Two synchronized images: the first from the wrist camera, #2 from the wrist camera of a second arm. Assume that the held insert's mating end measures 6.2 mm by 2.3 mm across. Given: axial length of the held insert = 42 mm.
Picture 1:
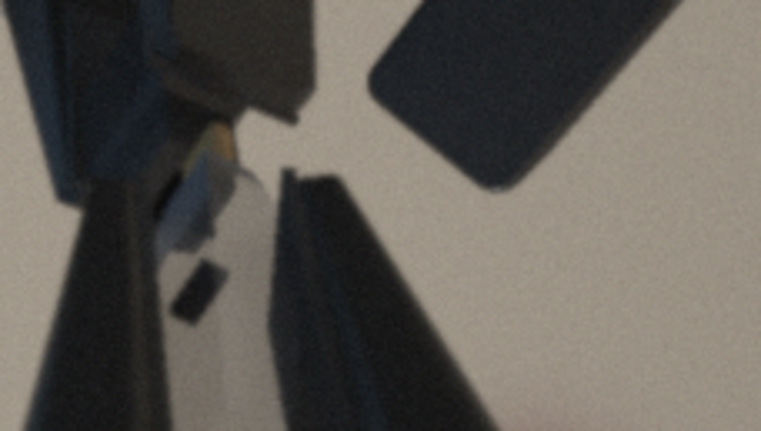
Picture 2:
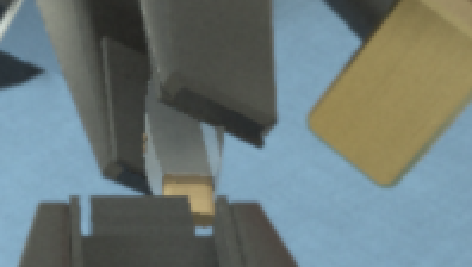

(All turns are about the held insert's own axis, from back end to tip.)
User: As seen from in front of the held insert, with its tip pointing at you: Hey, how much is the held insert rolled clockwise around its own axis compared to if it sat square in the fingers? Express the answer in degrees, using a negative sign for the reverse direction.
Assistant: -29
